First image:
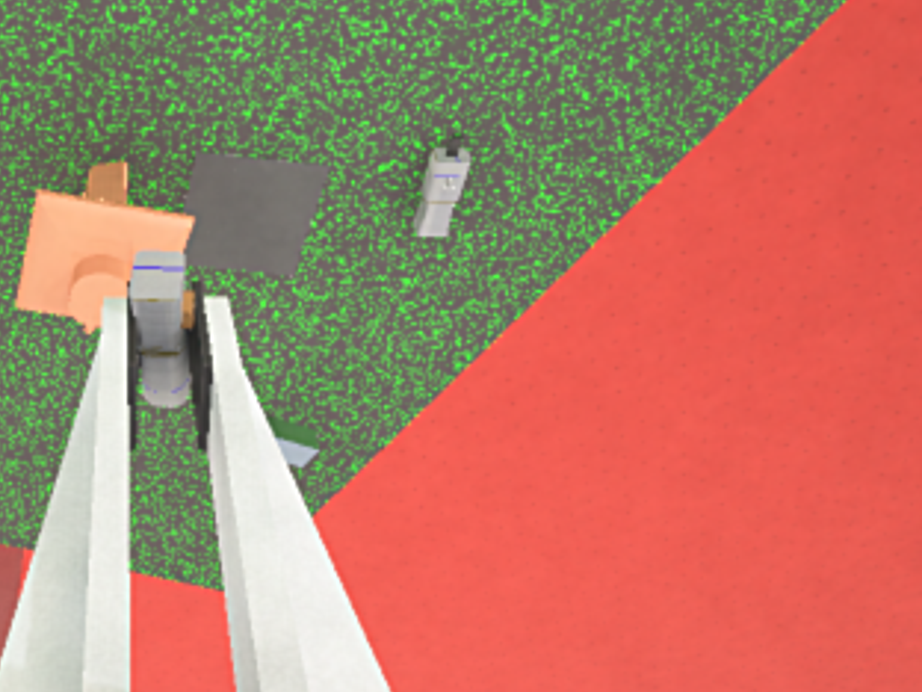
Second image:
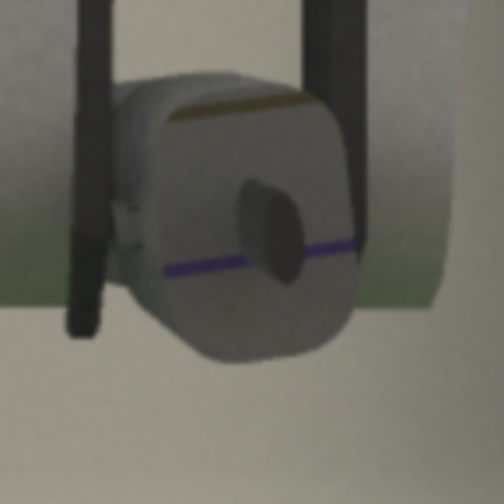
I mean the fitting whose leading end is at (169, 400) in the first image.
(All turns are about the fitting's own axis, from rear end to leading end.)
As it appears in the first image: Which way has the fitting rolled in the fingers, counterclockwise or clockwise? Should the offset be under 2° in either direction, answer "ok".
Clockwise

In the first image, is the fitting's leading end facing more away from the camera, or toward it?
Away

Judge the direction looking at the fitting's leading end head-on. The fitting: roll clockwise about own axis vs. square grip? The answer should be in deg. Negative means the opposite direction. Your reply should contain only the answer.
-8

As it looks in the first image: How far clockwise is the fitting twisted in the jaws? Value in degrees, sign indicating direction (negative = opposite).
8
